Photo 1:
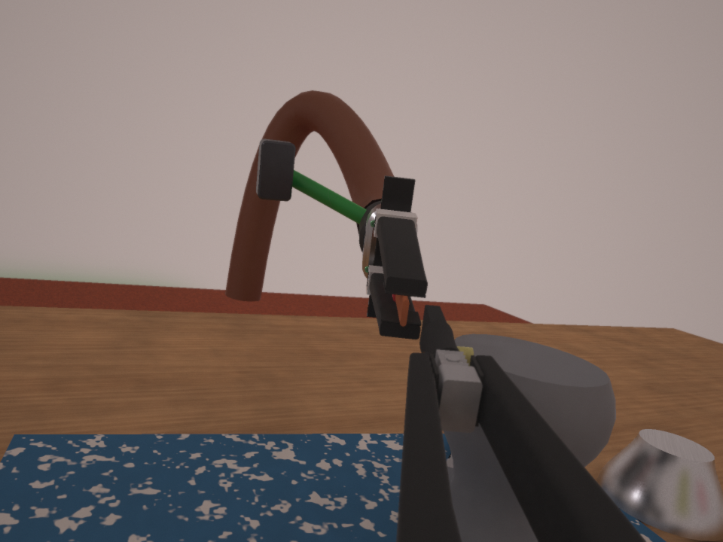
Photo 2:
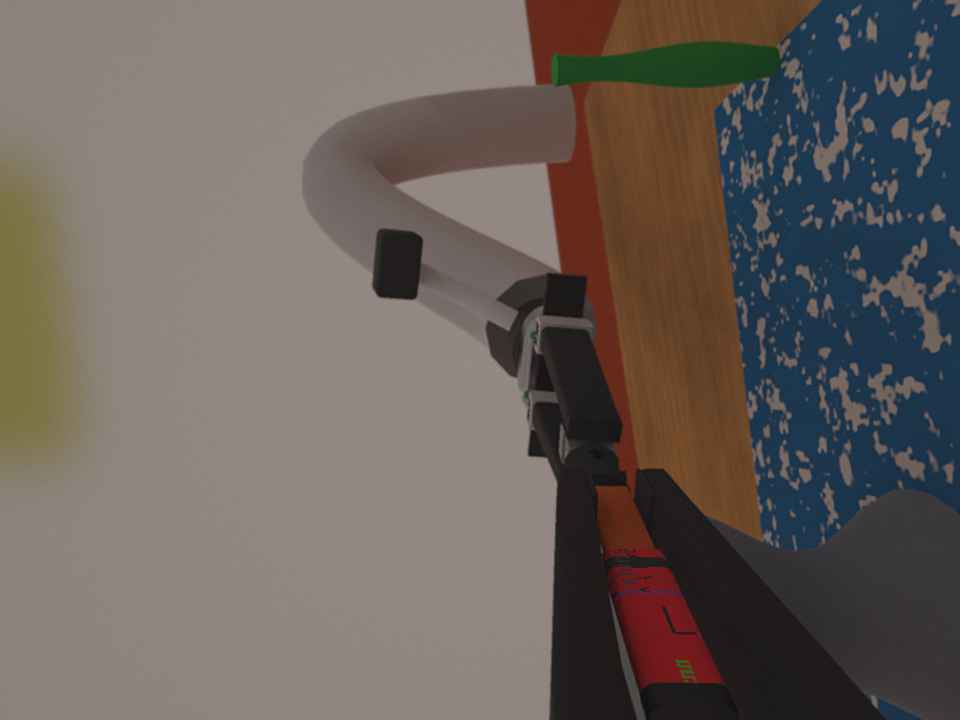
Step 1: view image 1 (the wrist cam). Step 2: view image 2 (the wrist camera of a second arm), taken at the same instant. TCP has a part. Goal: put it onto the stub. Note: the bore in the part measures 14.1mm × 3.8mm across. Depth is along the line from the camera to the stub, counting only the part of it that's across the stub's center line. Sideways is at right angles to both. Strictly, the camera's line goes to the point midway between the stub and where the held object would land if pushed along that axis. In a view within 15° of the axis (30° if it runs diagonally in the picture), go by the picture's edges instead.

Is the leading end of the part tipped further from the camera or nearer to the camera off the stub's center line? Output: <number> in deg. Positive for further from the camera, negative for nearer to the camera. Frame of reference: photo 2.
-2

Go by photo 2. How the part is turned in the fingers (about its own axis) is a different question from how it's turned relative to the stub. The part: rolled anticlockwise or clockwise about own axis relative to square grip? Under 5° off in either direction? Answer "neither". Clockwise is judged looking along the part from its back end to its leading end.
neither

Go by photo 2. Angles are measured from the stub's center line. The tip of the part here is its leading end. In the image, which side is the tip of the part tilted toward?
Left

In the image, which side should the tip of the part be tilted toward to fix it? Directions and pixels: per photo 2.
Right

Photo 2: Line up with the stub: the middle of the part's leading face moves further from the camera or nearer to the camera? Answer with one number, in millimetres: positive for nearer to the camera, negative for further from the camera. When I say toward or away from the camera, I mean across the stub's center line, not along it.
12

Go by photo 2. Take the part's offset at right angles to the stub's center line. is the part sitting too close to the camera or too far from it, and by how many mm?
too far from the camera, 12 mm

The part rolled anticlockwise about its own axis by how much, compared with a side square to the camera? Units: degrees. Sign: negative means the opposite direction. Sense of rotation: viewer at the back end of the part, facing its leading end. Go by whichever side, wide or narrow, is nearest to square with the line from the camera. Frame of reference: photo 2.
19
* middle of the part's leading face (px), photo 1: [430, 322]
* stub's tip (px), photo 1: [404, 313]
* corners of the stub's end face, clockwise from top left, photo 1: [403, 300], [409, 300], [405, 326], [399, 325]
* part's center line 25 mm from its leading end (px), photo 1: [437, 344]
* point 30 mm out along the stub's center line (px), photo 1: [410, 337]
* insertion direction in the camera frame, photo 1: [0.00, -0.26, 0.96]
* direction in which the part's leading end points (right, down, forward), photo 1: [-0.02, -0.30, 0.95]
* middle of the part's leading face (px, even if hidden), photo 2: [608, 522]
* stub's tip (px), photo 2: [606, 490]
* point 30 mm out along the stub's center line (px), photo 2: [592, 452]
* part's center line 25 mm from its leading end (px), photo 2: [599, 489]
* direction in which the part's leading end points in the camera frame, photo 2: [-0.04, 0.23, -0.97]
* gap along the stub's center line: 4 mm
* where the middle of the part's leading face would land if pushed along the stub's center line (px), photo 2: [610, 528]
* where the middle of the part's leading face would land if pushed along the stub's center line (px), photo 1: [429, 319]

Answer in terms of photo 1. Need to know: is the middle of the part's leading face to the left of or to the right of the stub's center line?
right

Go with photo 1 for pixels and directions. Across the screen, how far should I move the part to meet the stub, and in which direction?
11 mm to the left

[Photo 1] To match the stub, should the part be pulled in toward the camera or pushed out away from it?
Pulled in

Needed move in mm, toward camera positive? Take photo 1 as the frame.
6 mm

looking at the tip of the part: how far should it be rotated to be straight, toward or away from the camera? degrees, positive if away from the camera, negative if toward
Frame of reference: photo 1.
+2°

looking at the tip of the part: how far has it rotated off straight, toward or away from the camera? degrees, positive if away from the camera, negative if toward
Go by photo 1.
-2°
